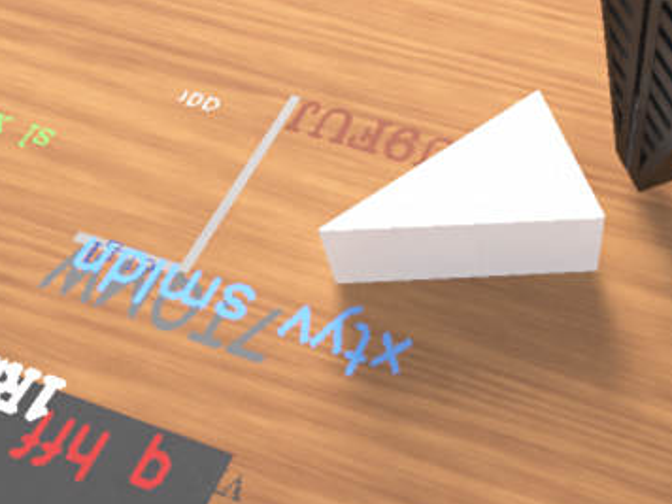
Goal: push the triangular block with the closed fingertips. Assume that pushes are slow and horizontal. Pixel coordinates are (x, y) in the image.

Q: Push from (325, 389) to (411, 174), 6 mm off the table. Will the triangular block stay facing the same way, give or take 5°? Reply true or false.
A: false

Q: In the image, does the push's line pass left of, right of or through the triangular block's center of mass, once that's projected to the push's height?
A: Left of it
